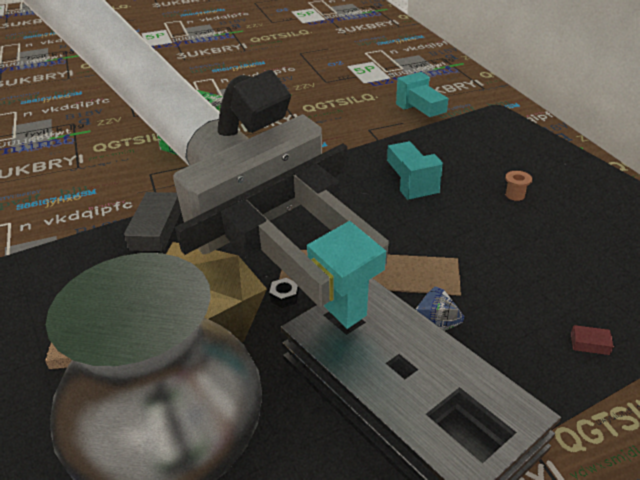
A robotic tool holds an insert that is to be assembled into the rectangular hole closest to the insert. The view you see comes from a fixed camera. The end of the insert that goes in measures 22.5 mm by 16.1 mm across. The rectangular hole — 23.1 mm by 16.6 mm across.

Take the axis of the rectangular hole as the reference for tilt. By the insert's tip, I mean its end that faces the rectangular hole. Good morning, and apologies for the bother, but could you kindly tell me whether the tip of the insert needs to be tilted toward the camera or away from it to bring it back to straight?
Toward
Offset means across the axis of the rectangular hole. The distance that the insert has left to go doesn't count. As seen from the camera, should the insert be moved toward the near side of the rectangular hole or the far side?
far
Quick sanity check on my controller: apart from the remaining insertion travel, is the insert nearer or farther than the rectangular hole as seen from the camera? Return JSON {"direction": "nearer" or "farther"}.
{"direction": "nearer"}
